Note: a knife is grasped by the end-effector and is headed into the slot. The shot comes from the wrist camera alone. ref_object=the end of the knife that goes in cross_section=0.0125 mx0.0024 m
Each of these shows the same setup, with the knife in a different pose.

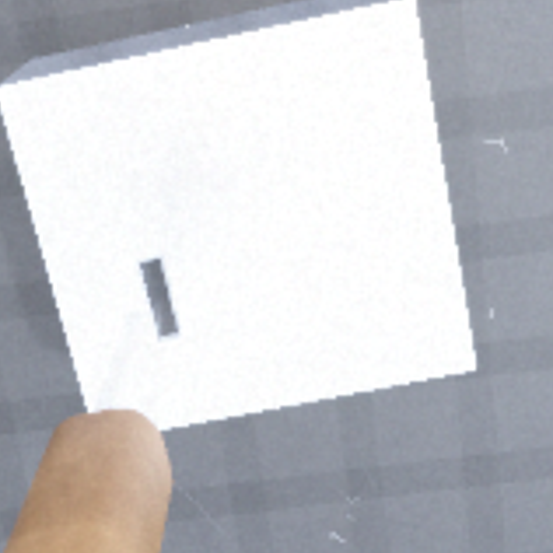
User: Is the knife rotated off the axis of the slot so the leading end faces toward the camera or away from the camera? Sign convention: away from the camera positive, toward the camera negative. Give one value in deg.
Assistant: 0.0
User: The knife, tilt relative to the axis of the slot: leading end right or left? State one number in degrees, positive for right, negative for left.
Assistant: 0.0
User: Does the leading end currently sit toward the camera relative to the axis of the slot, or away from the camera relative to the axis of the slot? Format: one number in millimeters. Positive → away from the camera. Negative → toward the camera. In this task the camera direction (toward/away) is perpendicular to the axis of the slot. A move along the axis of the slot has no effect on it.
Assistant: 0.0
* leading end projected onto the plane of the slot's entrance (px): (158, 299)

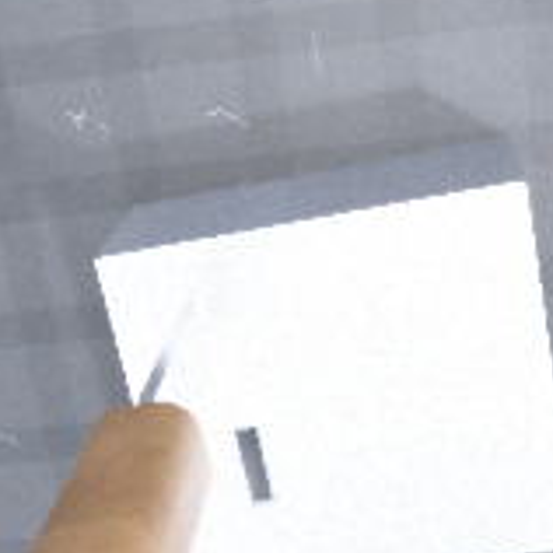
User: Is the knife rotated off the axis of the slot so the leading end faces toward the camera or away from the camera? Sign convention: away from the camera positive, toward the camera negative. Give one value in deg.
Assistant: 0.0
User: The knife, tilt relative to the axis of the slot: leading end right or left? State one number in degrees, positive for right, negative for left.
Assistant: 0.0
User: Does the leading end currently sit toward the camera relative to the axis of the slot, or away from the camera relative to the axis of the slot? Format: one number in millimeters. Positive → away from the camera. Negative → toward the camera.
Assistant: -24.1
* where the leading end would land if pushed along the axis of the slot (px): (208, 315)
